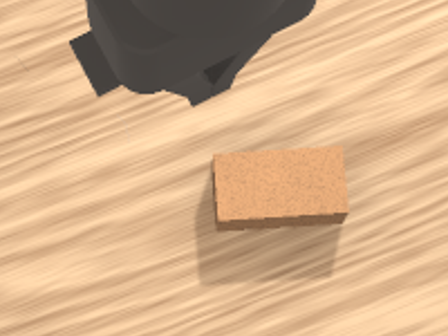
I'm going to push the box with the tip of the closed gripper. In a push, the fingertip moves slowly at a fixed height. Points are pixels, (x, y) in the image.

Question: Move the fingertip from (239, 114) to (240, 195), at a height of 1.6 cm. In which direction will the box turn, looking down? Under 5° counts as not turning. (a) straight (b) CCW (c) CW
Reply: b
